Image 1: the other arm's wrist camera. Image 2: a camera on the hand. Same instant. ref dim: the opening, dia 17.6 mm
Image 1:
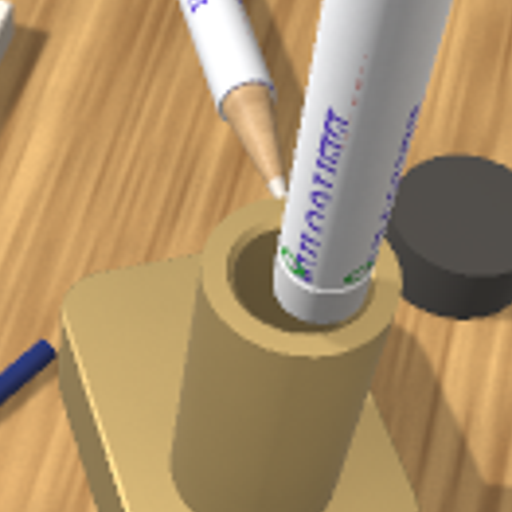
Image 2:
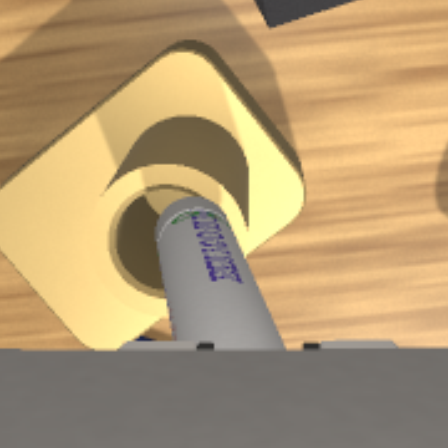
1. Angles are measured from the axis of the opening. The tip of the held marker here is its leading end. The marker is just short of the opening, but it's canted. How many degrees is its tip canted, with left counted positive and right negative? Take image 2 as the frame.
+8°
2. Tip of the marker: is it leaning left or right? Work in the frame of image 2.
Left.
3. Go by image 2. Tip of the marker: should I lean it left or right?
Right.
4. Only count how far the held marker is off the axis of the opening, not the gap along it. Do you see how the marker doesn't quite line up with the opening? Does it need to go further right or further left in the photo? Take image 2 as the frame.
It needs to go further left.
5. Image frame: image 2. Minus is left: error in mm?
3 mm
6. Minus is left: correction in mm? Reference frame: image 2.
-3 mm
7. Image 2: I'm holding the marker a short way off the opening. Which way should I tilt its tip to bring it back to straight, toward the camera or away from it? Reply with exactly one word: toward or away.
toward
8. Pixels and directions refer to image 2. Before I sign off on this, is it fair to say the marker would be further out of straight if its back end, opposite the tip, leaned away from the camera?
No
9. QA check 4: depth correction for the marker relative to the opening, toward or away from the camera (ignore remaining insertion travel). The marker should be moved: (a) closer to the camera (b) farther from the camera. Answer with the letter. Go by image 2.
b
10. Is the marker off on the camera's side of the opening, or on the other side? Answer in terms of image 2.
the camera's side
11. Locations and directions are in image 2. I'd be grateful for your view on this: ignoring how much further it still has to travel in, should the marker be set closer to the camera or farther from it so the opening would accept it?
farther
